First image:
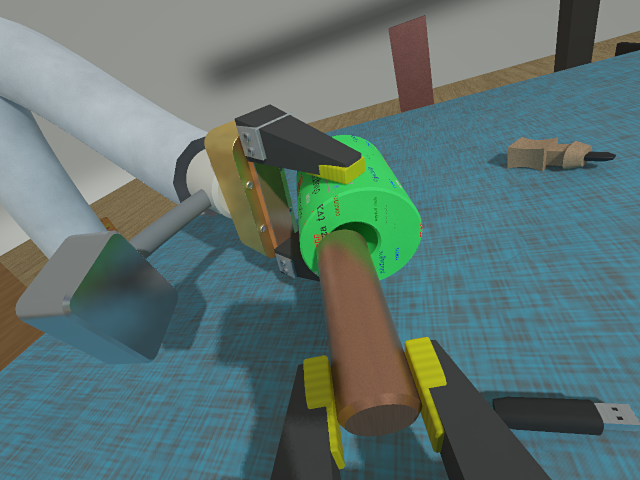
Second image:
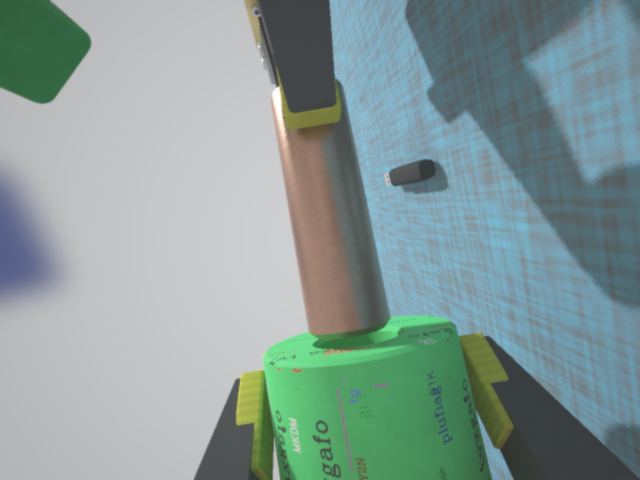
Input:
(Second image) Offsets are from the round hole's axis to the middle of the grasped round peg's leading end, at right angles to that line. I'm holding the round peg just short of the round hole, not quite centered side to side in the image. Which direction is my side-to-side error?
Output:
Leftward.

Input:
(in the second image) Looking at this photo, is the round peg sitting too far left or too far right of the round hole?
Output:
It's sitting too far left.

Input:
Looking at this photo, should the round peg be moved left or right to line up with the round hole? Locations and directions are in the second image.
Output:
It should be moved right.

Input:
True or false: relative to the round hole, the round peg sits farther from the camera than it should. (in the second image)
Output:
False
